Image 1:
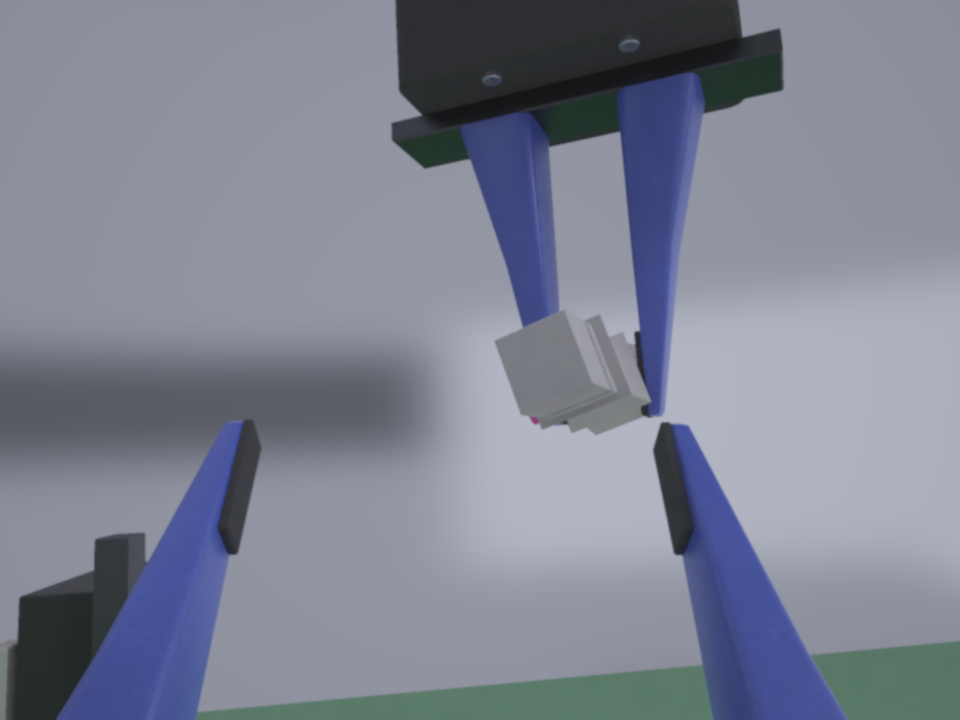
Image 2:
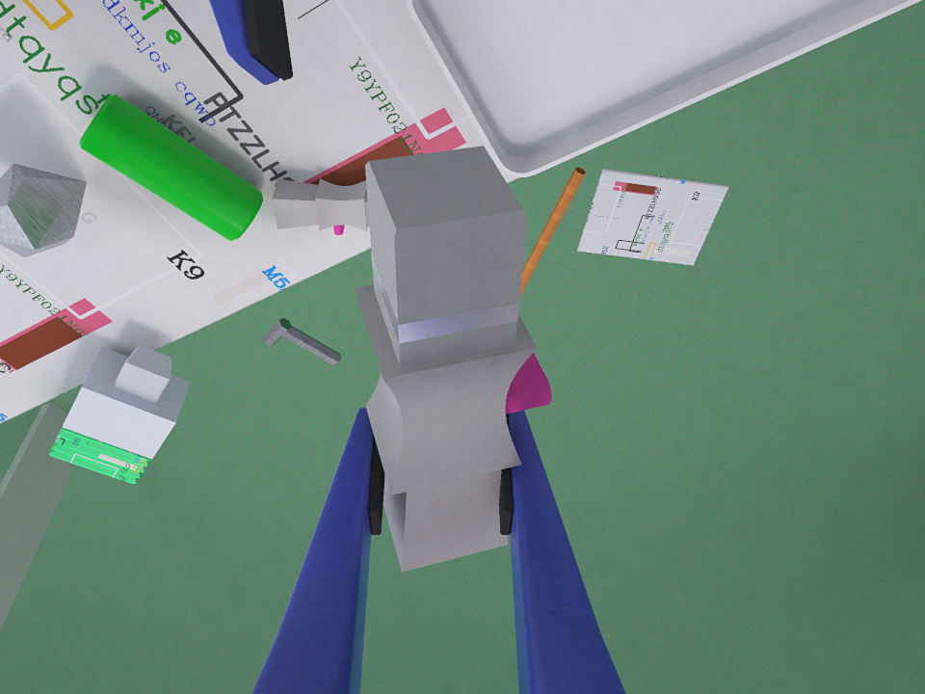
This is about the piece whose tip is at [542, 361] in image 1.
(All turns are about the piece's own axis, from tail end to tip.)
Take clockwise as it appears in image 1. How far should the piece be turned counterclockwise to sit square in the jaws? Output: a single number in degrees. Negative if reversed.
-16
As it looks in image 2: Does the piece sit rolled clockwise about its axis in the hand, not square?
No
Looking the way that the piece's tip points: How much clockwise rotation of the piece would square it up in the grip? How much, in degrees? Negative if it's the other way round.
-16
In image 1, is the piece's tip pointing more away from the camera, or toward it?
Toward
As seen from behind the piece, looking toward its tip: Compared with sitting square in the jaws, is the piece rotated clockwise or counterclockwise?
Clockwise
